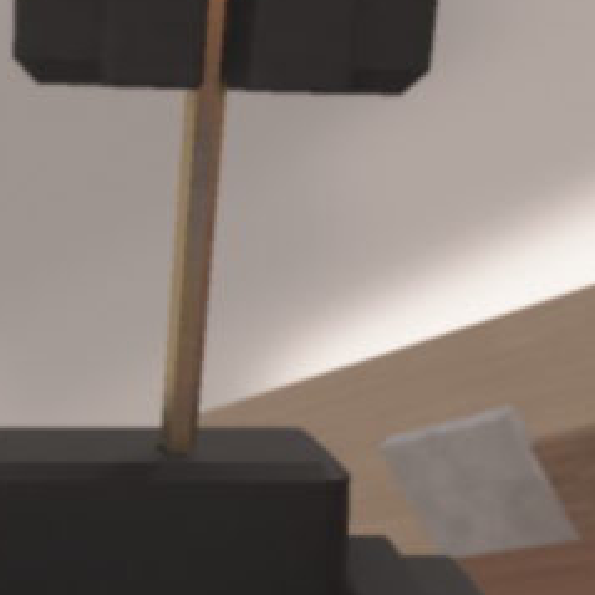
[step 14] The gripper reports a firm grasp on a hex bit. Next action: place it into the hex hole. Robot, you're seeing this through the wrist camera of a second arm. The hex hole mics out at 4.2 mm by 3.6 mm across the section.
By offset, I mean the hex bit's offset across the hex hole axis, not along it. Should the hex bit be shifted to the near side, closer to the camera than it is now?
No
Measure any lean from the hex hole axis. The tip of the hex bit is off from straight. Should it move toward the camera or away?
toward
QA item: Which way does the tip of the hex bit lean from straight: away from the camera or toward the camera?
The tip leans 11.3° away from the camera.
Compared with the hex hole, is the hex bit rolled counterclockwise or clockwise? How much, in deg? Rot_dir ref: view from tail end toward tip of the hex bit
Hard to tell from this view: somewhere between 13.0° clockwise and 20.0° counterclockwise. A closer look or another angle would help.
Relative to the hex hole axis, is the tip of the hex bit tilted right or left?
Left
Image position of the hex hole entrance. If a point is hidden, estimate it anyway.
(174, 446)
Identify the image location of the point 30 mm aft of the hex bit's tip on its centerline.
(203, 123)
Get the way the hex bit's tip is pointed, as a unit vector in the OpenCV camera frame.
[-0.03, 0.95, 0.31]
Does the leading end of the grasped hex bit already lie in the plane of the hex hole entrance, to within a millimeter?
Yes
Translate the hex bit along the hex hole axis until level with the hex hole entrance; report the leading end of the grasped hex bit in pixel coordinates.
(177, 452)
